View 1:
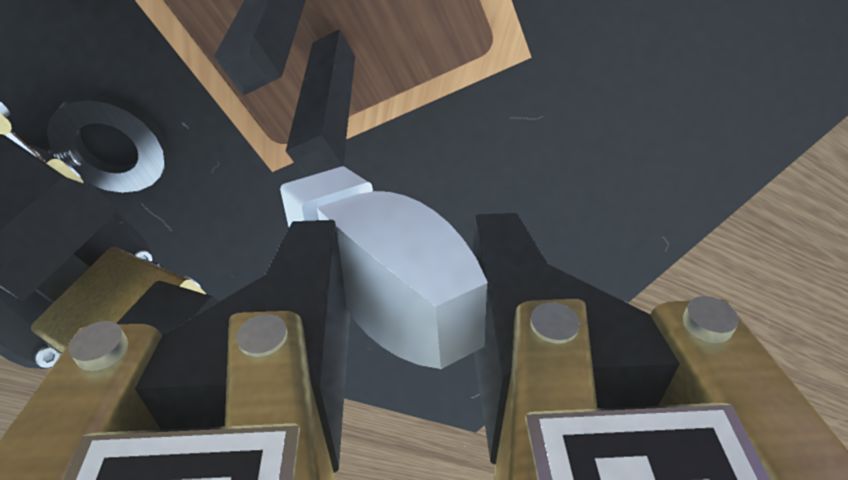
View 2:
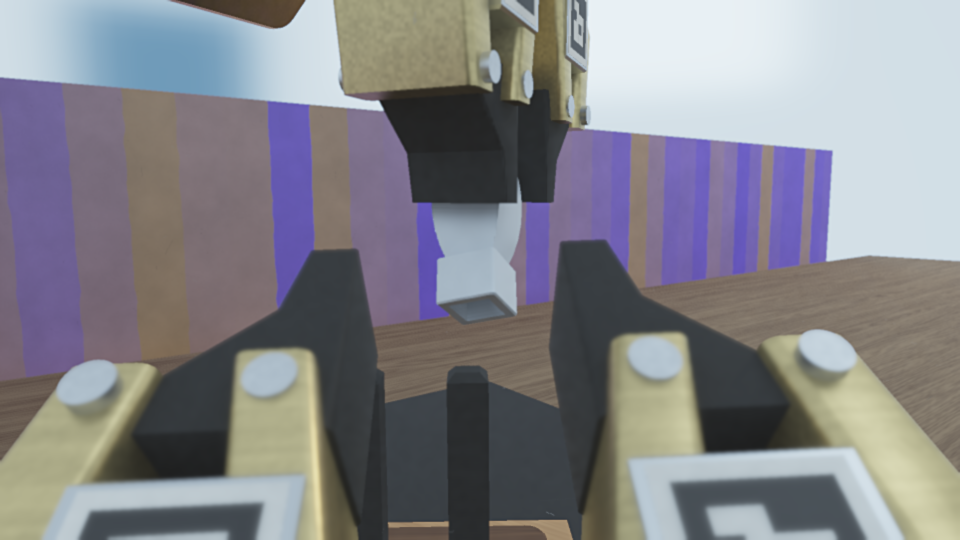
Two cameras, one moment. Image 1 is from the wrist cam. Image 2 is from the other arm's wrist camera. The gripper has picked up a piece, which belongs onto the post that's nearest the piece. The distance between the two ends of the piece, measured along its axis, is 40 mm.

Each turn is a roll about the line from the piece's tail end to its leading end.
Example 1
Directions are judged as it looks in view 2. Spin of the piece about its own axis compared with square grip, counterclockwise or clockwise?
Clockwise
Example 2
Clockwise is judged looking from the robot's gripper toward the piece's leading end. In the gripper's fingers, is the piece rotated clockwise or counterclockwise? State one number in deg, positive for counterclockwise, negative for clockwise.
4
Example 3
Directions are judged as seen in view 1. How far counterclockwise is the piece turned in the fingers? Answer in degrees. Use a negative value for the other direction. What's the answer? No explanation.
4
